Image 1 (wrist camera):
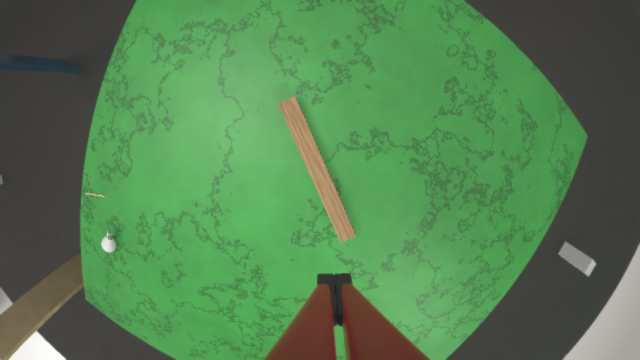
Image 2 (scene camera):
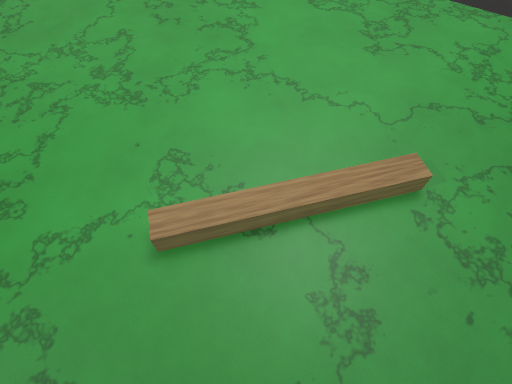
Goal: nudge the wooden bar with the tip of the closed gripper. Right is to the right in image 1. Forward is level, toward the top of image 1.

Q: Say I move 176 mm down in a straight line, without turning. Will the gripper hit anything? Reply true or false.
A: true
